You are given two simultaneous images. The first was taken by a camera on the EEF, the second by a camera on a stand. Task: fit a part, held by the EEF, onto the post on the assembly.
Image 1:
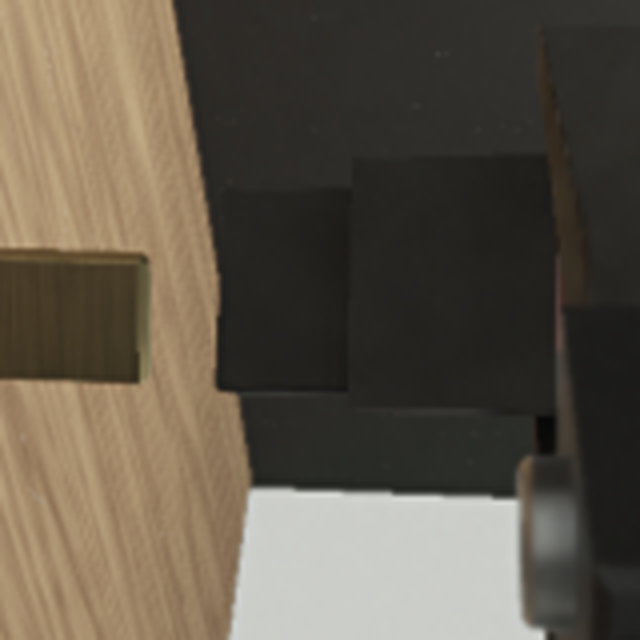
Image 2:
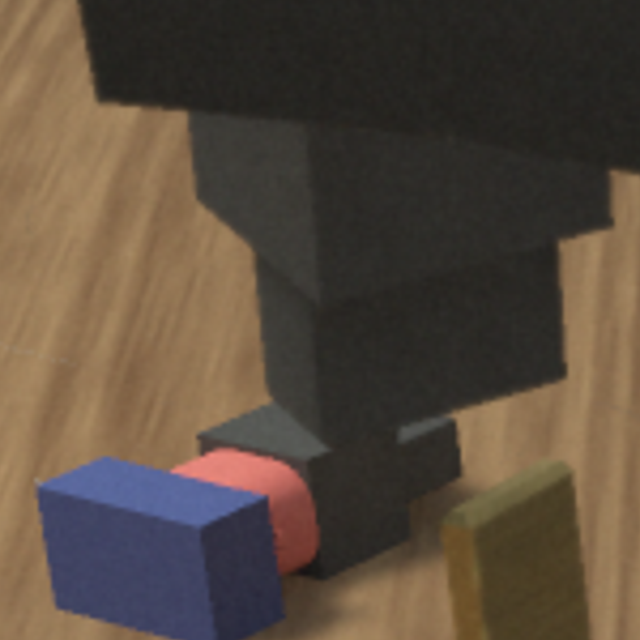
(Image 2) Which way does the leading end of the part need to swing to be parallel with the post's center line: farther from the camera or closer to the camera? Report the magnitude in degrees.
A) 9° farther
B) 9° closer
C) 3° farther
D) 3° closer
B
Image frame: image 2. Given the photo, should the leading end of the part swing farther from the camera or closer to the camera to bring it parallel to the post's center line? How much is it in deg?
9° closer
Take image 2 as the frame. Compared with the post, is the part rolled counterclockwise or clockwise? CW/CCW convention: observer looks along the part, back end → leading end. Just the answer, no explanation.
clockwise
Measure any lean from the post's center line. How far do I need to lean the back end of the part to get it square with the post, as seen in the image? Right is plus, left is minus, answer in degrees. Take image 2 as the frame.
-2°
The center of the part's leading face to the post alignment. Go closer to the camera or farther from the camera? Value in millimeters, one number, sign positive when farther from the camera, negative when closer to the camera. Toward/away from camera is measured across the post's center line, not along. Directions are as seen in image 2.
-3.8
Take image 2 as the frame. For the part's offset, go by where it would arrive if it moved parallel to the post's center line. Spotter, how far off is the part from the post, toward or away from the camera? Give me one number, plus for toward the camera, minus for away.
-3.8 mm
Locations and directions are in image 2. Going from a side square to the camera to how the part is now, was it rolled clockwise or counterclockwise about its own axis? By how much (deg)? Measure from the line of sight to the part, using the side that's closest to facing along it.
25° counterclockwise
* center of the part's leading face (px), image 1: (232, 292)
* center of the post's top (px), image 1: (150, 318)
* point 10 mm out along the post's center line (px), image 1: (258, 322)
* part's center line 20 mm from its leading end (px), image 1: (439, 291)
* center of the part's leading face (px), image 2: (418, 387)
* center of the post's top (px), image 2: (506, 485)
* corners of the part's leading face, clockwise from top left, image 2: (263, 394), (505, 327), (571, 380), (326, 451)
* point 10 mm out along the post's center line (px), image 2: (490, 352)
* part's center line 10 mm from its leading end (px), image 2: (408, 261)
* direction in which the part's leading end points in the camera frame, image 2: [-0.06, 0.85, 0.52]
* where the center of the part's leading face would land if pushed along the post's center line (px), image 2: (429, 475)
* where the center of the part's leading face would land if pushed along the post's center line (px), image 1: (163, 290)
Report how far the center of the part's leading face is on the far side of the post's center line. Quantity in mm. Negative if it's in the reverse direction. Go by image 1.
5.9
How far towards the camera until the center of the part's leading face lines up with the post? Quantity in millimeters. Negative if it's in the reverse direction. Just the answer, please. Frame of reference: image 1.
5.9
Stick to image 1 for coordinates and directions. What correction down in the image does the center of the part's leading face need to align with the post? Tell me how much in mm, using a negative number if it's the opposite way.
2.7
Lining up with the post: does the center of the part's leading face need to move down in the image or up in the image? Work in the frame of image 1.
down
